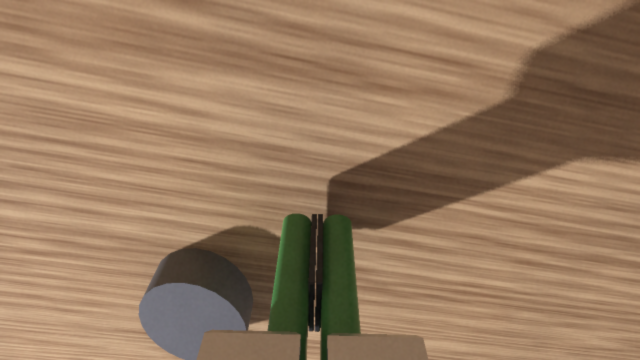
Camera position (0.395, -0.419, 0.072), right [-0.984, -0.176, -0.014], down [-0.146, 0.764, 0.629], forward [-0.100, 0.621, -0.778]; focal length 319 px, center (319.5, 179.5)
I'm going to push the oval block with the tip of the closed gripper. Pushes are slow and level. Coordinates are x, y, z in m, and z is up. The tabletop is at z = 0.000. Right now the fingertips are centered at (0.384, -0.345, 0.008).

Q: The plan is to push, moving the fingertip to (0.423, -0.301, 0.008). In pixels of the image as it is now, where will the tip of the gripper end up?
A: (194, 303)

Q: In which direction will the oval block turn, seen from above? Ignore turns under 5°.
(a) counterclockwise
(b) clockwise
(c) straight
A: a

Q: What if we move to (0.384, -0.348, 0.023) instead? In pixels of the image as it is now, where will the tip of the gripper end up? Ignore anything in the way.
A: (317, 276)

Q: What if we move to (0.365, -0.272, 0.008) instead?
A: (330, 350)
